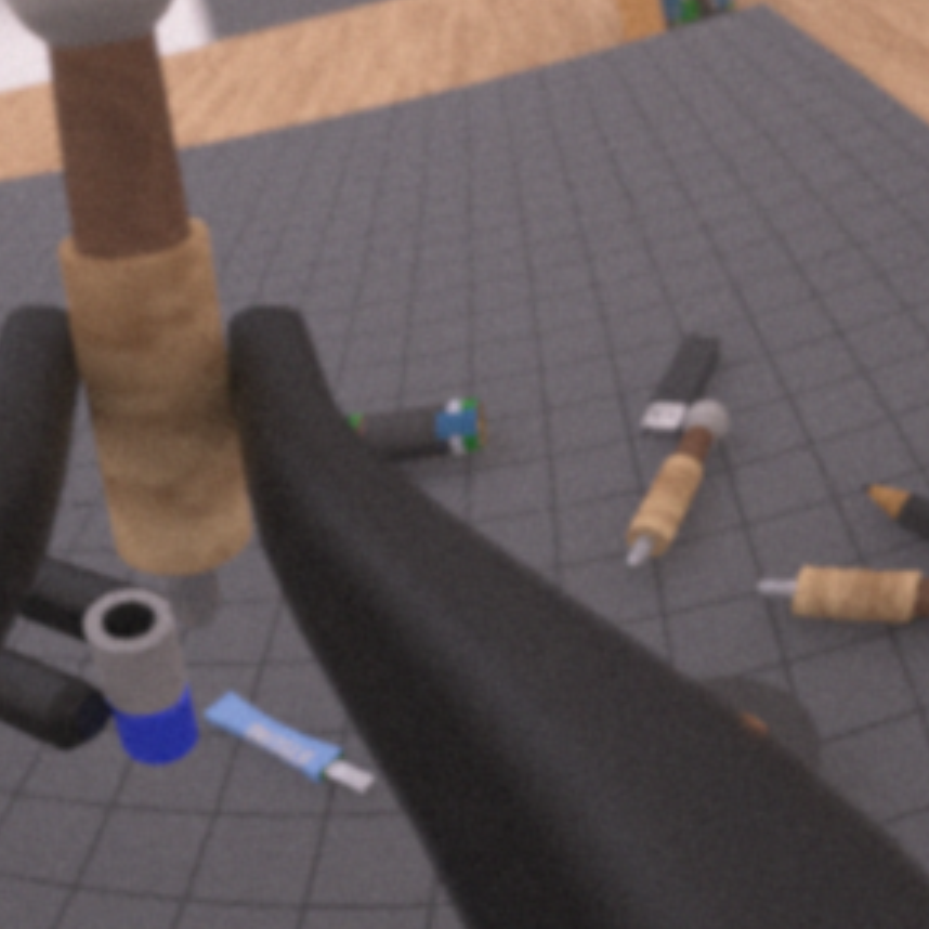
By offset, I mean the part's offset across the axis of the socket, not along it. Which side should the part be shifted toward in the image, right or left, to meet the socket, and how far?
Left, 6.6 mm
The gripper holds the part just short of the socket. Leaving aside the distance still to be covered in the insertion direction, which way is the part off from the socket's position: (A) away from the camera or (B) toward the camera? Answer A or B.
B
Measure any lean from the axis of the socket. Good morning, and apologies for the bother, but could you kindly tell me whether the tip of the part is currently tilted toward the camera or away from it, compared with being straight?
Toward
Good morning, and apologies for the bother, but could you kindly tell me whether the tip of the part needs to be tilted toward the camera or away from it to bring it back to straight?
Away
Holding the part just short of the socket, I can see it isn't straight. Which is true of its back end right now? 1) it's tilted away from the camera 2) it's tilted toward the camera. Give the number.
1
